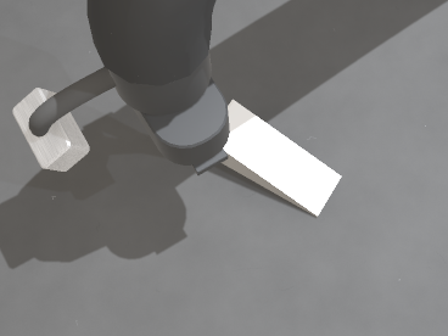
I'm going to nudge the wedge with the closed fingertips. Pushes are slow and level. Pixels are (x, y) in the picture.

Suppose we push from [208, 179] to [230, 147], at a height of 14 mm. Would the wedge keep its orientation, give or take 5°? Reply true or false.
false
